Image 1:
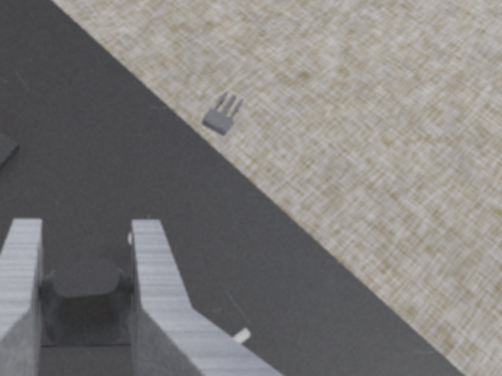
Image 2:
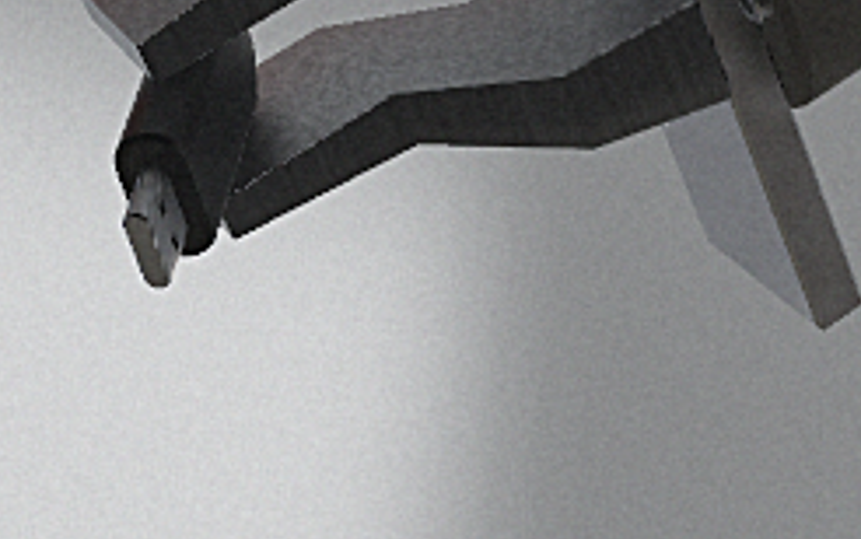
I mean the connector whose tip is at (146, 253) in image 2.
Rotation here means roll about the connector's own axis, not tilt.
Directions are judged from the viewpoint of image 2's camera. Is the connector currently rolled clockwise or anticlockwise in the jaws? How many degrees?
6 degrees clockwise
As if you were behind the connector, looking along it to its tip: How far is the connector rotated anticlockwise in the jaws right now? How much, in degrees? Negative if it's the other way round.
6
